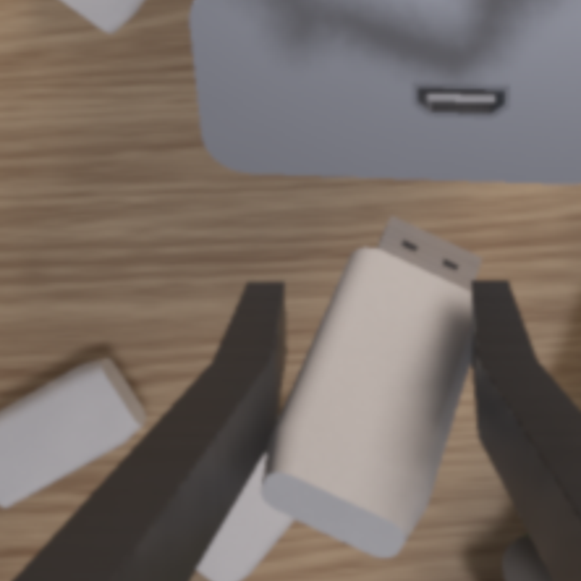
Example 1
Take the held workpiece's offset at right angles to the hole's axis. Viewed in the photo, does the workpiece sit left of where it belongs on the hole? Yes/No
Yes
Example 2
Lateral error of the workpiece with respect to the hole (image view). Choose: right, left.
Left
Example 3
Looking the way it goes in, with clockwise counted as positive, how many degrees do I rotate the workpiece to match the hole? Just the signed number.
-21.1
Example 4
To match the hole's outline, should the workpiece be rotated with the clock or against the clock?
against
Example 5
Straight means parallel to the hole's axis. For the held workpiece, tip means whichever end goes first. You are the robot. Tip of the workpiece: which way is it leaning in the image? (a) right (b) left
a
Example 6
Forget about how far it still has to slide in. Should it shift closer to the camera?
No
